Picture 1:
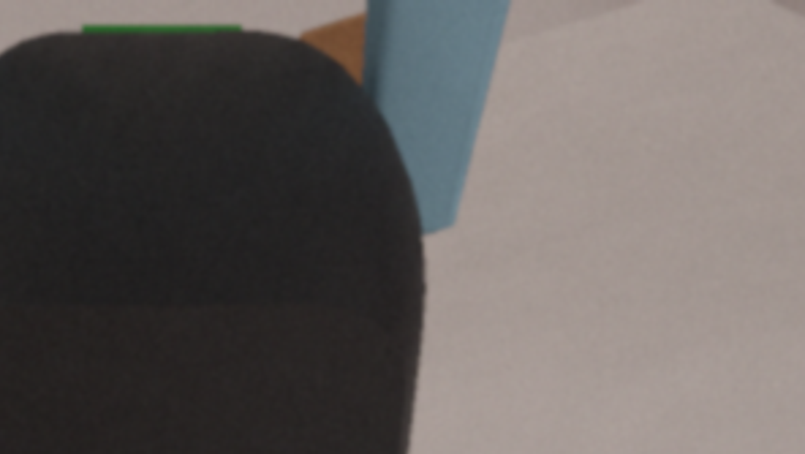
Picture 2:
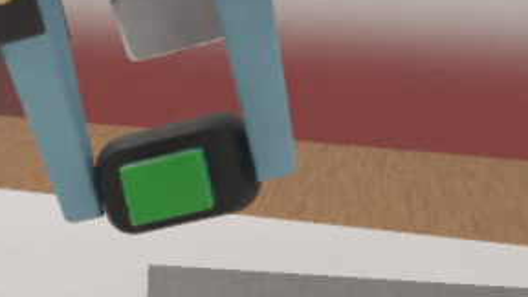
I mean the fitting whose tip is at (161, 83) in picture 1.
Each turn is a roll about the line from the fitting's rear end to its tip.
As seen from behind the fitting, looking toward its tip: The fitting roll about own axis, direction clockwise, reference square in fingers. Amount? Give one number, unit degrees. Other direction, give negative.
0
